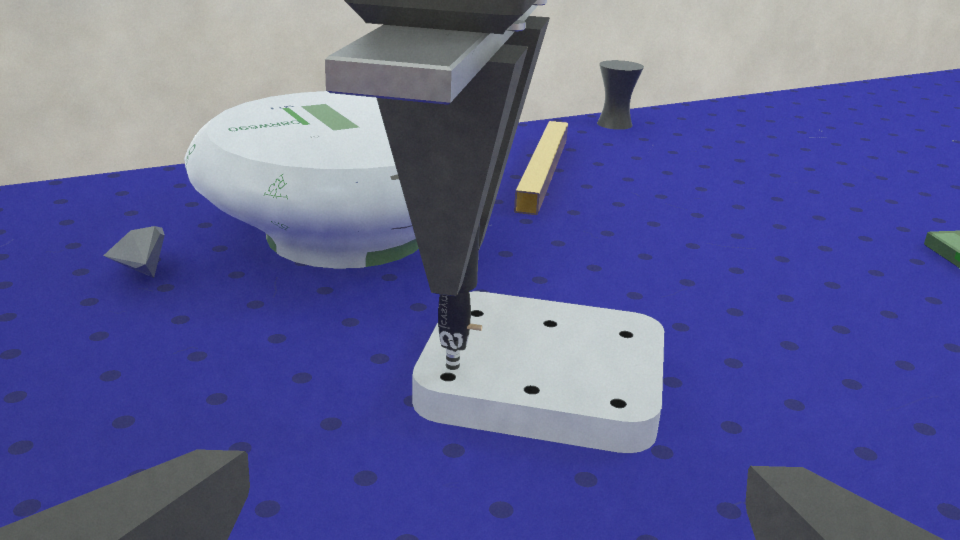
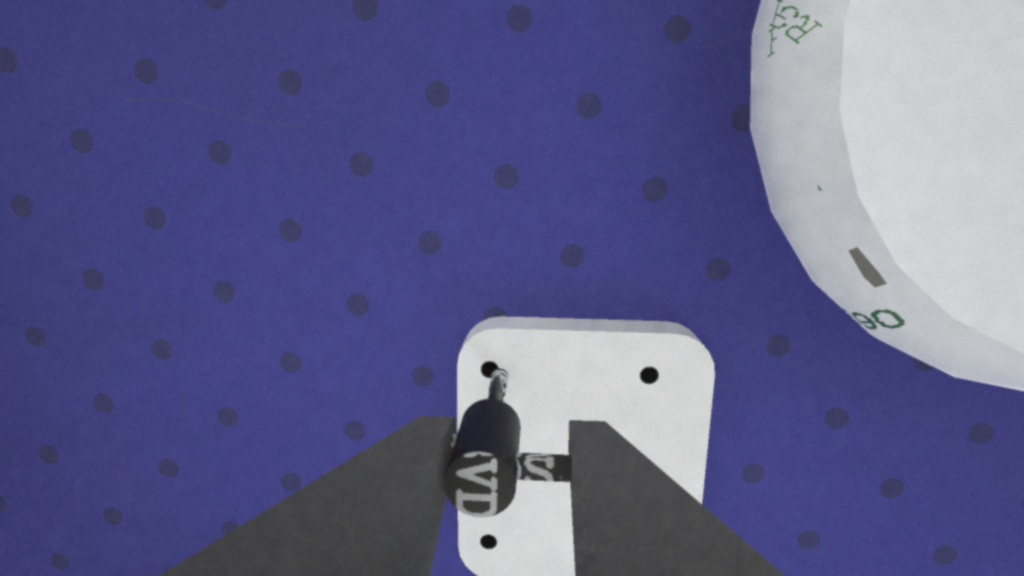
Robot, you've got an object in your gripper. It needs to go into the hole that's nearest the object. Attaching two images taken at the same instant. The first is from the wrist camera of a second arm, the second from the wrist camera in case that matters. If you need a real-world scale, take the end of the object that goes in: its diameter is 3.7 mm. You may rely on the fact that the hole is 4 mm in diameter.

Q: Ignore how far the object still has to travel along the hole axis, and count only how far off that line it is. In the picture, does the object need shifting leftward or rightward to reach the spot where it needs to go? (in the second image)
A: It needs shifting leftward.
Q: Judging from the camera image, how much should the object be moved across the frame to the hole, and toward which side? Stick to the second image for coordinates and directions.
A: 3 mm toward the left
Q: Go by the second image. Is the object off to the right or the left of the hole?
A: It's off to the right.
